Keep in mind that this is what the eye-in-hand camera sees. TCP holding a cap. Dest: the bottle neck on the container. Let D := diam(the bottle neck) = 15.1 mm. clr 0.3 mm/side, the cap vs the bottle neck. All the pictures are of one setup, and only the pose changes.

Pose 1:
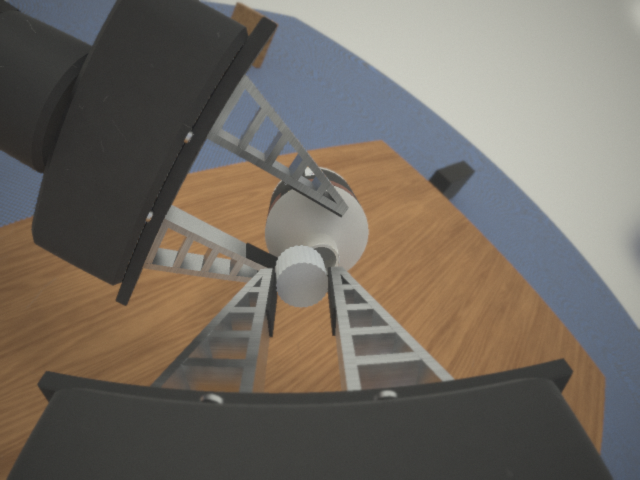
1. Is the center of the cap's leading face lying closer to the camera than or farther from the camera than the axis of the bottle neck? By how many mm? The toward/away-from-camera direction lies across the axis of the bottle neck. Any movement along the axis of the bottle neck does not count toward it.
0.5 mm farther

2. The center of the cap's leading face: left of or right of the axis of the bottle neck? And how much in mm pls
8.8 mm left

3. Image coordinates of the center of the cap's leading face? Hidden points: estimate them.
(299, 267)

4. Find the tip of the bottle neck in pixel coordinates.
(321, 260)

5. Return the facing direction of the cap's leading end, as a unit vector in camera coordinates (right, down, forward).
[-0.12, -0.40, 0.91]

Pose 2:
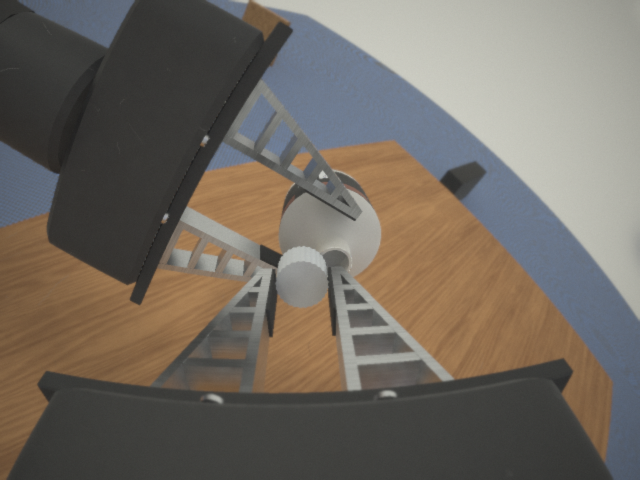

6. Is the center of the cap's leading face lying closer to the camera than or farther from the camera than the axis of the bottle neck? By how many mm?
0.9 mm closer

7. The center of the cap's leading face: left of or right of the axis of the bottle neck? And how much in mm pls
13.1 mm left

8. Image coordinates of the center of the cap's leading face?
(302, 268)

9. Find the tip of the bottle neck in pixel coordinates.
(334, 263)

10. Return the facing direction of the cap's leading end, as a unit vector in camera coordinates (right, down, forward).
[-0.04, -0.35, 0.94]

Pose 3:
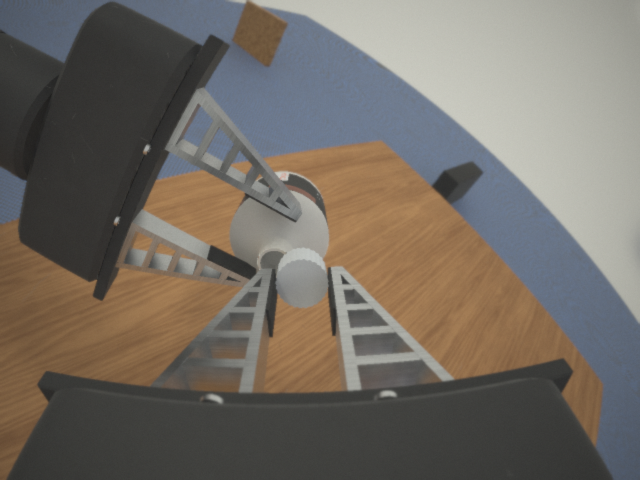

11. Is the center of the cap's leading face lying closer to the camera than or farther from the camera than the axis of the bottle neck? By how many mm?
2.5 mm closer

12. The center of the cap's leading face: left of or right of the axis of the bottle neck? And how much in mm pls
11.4 mm right

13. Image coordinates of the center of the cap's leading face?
(301, 270)

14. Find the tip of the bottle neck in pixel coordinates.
(274, 263)

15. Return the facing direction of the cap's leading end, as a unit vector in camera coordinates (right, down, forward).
[-0.05, -0.26, 0.96]

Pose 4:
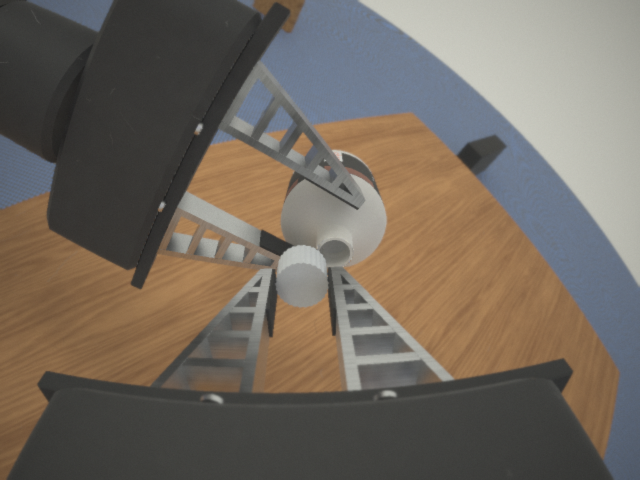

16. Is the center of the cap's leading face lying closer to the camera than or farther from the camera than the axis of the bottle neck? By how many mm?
4.8 mm farther

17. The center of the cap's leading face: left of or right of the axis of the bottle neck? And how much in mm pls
12.7 mm left

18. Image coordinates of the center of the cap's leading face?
(302, 266)

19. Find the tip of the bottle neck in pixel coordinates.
(334, 253)

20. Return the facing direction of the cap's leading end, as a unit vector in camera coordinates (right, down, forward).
[-0.04, -0.42, 0.91]

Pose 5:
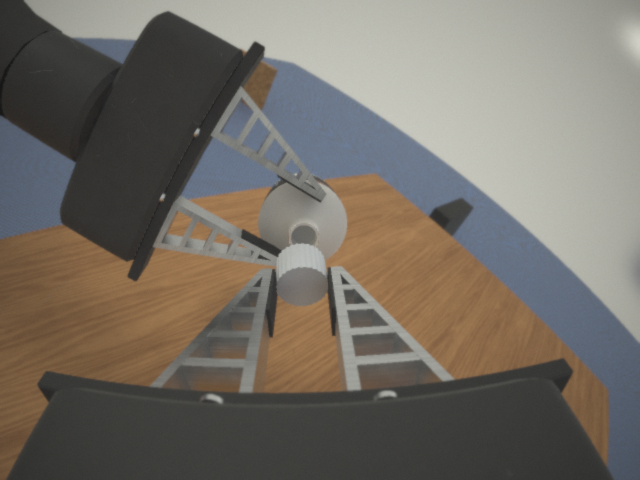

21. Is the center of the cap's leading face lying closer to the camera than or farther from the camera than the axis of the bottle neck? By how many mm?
1.3 mm farther

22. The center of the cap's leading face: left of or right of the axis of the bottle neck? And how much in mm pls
2.3 mm left

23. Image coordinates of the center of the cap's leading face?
(300, 263)

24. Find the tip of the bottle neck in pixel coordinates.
(303, 237)

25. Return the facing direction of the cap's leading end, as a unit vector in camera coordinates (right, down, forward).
[-0.10, -0.56, 0.82]
